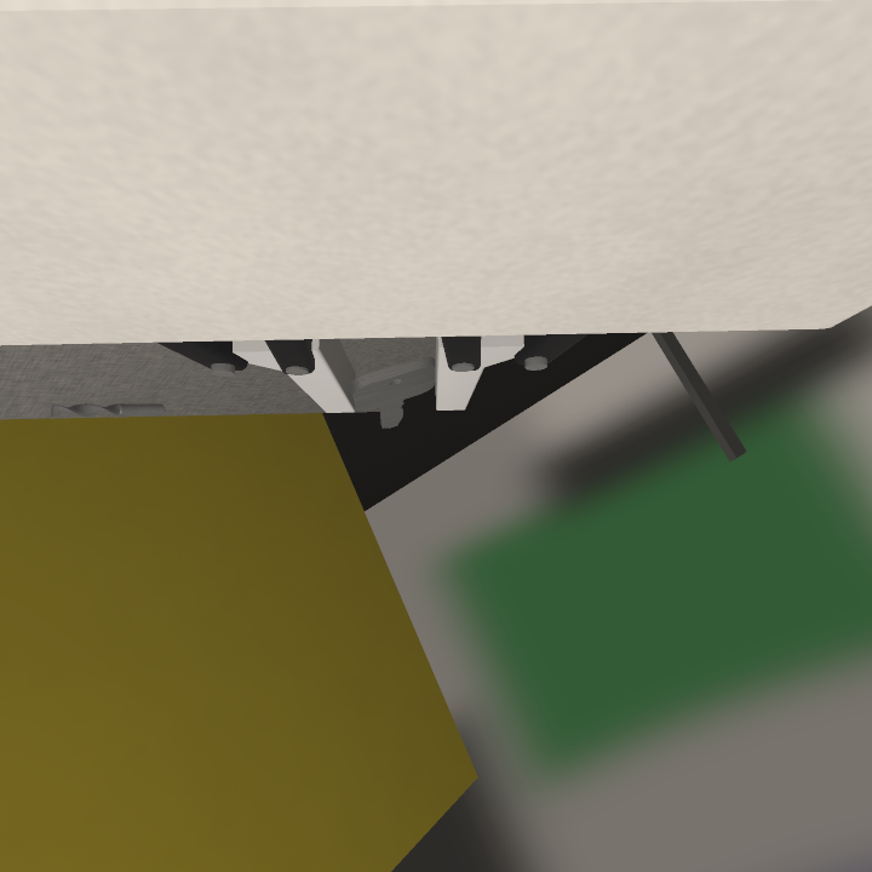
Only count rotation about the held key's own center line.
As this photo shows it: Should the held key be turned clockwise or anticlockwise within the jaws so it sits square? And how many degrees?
clockwise, 18°

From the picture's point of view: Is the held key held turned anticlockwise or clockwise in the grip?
anticlockwise

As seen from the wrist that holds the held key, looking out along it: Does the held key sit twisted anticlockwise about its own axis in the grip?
yes
